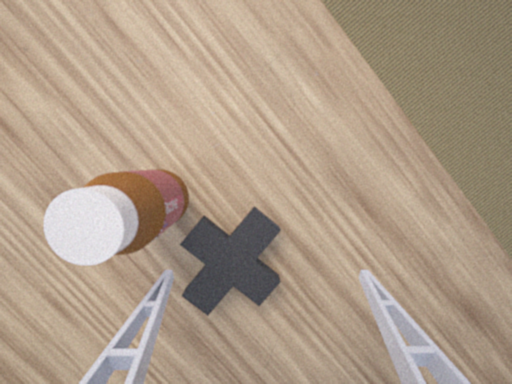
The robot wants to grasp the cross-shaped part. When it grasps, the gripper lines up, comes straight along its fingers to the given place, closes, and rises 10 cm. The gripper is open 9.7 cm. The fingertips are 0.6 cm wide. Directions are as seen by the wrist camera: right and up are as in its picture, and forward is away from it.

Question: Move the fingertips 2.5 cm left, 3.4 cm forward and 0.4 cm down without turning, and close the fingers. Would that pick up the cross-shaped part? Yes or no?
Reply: No

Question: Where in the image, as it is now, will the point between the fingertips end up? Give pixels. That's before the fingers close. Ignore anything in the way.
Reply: (226, 264)
